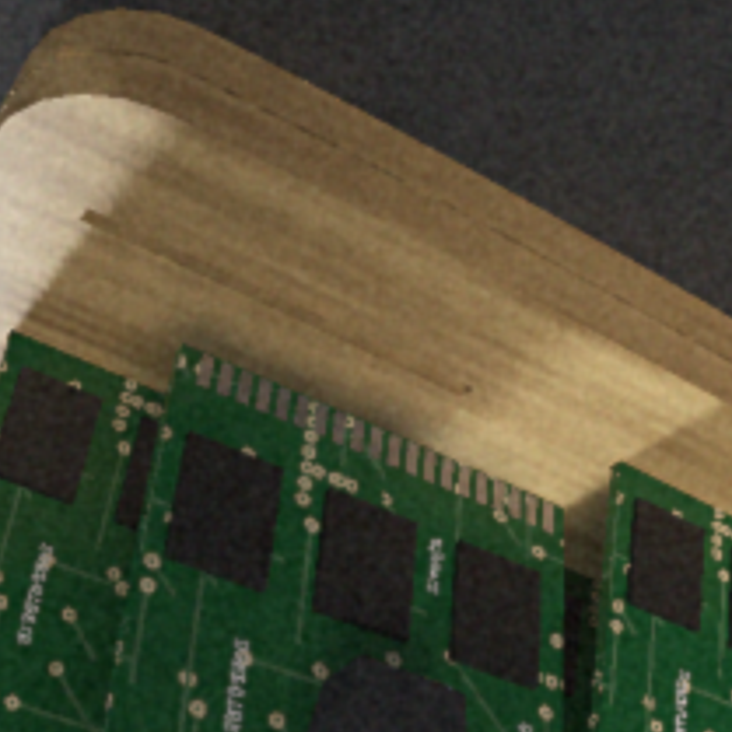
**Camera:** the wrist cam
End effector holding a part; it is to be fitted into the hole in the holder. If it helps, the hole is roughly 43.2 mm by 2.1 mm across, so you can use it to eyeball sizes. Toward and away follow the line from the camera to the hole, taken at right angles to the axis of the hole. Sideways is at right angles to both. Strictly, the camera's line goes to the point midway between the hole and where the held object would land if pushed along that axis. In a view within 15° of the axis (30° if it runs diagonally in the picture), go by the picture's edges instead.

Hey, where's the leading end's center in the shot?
(379, 431)
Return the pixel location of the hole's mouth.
(283, 305)
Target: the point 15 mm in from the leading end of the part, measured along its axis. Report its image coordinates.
(366, 561)
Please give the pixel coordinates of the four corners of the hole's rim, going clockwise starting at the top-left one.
(87, 207), (473, 388), (462, 397), (79, 219)
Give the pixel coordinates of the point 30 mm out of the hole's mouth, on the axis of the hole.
(220, 576)
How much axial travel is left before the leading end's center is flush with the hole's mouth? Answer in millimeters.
10 mm
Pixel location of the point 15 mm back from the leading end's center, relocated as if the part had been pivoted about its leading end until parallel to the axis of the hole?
(355, 567)
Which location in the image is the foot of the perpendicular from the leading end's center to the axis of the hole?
(263, 386)
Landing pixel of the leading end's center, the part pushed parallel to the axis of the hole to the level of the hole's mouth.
(394, 350)
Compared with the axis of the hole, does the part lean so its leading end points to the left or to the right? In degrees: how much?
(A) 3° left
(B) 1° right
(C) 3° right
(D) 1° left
A
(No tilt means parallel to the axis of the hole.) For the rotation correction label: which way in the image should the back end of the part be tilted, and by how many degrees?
Left, 3°
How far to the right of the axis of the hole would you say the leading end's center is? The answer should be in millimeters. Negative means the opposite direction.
+12
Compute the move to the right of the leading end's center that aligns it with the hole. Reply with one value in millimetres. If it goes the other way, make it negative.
-12
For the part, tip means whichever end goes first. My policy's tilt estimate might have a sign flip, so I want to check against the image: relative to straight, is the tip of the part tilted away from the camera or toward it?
The tip is tilted away from the camera.
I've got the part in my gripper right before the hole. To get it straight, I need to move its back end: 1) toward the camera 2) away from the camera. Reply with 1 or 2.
2
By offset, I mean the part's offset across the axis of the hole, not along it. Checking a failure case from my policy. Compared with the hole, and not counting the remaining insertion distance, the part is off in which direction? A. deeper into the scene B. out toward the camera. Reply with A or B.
A
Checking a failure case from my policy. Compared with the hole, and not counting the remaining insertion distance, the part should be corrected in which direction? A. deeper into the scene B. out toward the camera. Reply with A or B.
B
